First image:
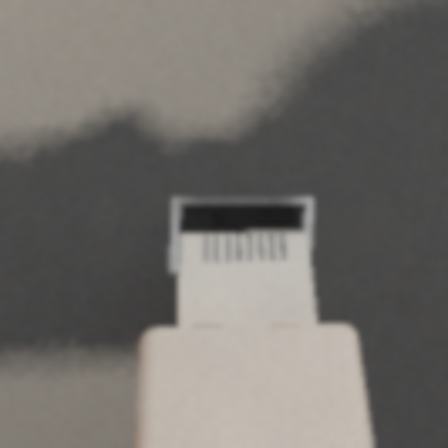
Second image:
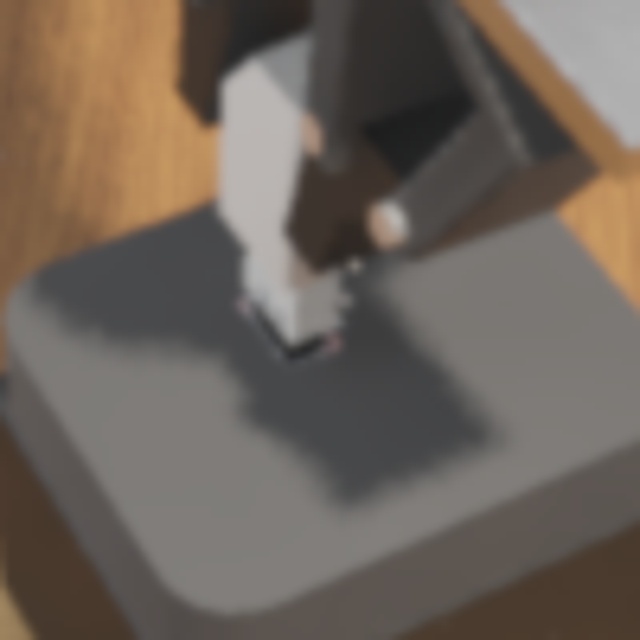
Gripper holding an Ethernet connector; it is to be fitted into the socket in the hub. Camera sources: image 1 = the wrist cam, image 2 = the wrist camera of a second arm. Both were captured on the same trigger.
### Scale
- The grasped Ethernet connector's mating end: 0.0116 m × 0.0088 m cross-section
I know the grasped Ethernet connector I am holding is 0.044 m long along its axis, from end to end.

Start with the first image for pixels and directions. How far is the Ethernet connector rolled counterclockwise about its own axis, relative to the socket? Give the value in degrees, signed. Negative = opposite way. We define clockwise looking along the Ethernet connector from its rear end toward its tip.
2
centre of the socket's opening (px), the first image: [241, 235]
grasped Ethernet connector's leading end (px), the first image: [243, 261]
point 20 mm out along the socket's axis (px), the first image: [253, 403]
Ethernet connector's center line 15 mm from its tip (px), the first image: [248, 389]
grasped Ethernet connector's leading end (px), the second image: [290, 306]
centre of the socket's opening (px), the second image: [289, 323]
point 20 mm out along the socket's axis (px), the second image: [295, 223]
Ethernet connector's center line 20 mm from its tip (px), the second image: [297, 206]
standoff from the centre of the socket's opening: 3.6 mm
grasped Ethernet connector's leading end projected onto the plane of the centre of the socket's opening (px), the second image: [289, 323]
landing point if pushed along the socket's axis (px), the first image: [241, 234]
